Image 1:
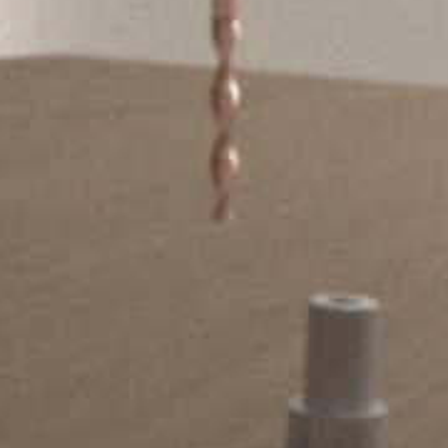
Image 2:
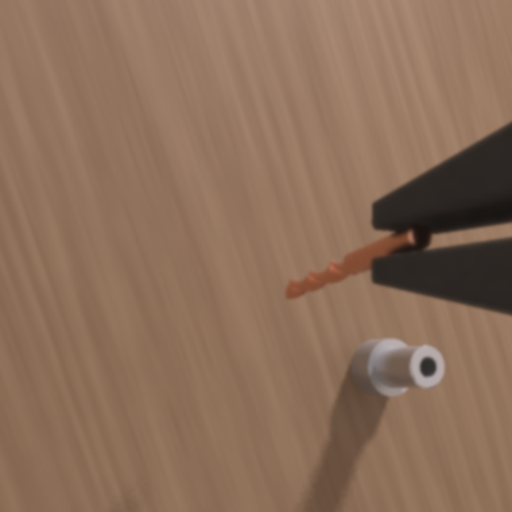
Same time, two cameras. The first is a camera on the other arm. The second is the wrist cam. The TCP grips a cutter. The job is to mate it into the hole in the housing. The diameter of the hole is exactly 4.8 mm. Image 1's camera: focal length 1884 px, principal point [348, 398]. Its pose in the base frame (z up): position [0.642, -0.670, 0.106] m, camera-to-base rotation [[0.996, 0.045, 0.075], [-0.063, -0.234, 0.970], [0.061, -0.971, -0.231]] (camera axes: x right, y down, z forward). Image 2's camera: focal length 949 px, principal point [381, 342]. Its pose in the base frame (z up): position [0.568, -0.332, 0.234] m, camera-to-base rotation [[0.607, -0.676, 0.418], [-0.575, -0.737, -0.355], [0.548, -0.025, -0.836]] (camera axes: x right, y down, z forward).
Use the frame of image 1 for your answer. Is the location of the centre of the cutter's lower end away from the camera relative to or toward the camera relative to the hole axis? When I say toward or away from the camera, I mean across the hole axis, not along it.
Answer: Away
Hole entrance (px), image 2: [428, 367]
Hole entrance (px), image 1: [344, 300]
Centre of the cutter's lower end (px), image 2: [290, 289]
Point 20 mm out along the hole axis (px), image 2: [484, 367]
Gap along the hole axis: 4.8 mm
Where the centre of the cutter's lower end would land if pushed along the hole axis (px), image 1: [220, 250]
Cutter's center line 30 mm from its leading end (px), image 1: [224, 22]
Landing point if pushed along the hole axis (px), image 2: [279, 291]
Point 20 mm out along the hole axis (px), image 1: [353, 153]

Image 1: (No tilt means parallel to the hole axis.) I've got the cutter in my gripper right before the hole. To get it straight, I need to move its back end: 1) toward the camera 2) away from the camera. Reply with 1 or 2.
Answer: 1

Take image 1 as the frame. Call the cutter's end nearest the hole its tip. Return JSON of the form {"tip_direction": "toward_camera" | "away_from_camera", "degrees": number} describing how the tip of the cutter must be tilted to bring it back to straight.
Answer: {"tip_direction": "away_from_camera", "degrees": 7.6}
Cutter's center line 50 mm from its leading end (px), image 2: [406, 241]
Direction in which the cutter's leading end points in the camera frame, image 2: [-0.45, 0.10, 0.89]
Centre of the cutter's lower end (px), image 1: [222, 220]
